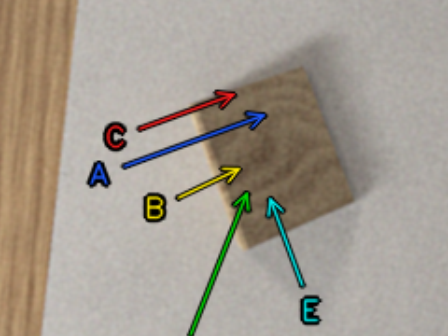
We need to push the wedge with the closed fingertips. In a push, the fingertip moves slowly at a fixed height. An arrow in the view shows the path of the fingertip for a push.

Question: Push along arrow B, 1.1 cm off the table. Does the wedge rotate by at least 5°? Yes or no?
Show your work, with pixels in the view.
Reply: The push goes from (178, 197) to (238, 169).
In the view, it goes mostly right.
The center of mass is at (256, 160).
The push's line passes through the center of mass.
Pushing right, through the center of mass, slides it with almost no turn.
Answer: No
